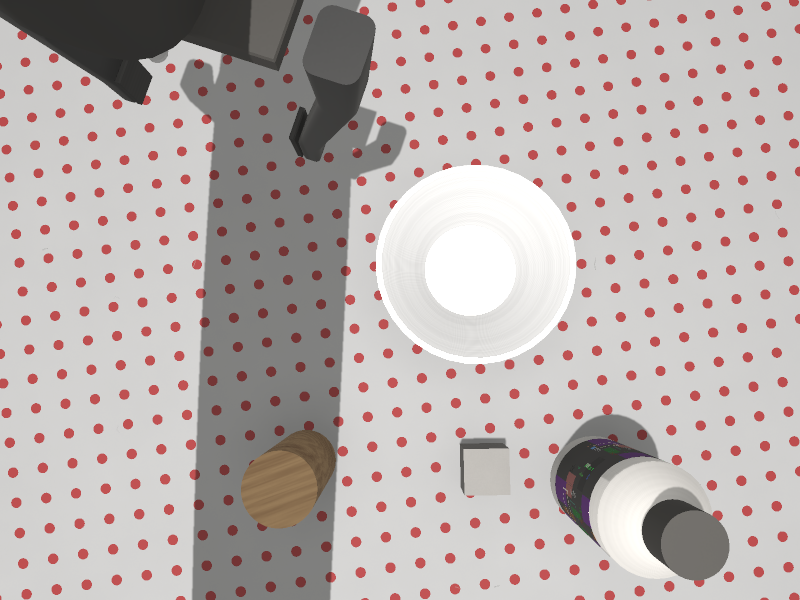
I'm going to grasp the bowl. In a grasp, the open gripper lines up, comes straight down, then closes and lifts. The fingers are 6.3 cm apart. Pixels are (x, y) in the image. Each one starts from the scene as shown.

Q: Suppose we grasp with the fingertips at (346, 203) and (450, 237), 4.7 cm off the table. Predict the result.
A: The fingers miss it, and close on air.

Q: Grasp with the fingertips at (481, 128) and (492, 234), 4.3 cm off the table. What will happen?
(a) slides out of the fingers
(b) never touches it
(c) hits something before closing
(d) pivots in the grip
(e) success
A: b
